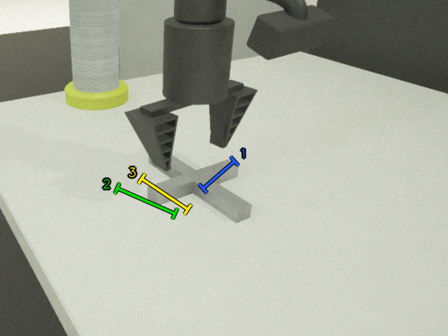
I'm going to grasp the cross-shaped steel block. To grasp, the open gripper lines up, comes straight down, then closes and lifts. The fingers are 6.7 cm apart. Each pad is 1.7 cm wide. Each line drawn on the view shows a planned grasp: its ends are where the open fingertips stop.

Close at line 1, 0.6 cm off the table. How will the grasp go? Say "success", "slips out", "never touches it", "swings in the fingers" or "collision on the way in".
collision on the way in
